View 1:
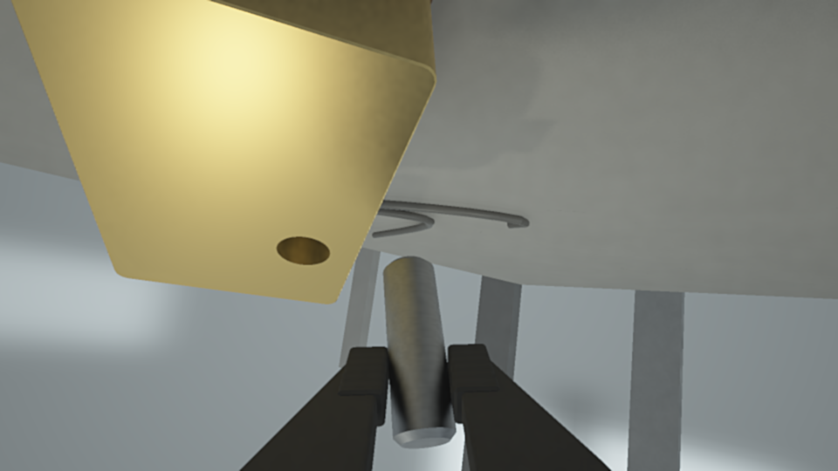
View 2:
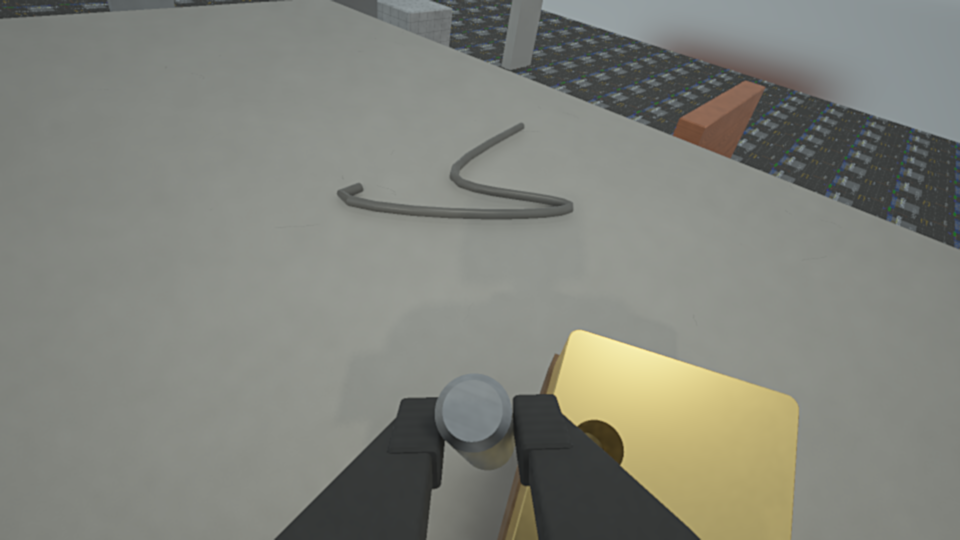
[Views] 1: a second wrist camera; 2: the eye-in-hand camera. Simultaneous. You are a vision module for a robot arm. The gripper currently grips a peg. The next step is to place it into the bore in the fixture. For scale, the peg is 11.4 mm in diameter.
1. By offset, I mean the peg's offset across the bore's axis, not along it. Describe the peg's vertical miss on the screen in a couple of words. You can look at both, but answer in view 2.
Too far up

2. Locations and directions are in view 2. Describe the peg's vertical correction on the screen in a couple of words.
Move it down

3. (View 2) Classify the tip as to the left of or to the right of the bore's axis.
Left

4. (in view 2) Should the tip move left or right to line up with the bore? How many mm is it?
23.5 mm right

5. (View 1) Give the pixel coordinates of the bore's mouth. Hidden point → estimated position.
(303, 251)

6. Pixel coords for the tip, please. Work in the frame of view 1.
(408, 266)

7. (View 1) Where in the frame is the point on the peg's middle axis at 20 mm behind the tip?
(416, 353)

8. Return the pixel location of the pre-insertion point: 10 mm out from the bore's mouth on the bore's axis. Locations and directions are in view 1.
(297, 290)

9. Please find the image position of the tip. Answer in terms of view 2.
(488, 441)

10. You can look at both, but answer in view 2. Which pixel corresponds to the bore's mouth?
(596, 447)

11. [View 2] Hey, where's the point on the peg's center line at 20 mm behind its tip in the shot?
(480, 427)

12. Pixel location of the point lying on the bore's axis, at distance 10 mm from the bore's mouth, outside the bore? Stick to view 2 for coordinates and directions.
(606, 441)

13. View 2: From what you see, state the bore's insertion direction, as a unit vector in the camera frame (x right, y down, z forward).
[0.00, 0.44, 0.90]

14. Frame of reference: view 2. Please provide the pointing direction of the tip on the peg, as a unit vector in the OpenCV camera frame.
[0.08, 0.43, 0.90]

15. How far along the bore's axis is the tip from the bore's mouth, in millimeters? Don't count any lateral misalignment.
3.9 mm

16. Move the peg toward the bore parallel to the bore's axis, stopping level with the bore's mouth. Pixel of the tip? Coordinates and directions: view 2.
(487, 444)

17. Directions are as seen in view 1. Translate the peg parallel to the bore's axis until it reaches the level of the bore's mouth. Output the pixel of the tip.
(407, 252)

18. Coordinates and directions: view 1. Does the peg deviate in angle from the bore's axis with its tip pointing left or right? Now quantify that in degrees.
4 degrees left

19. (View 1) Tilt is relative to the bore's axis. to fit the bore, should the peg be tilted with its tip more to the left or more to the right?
right
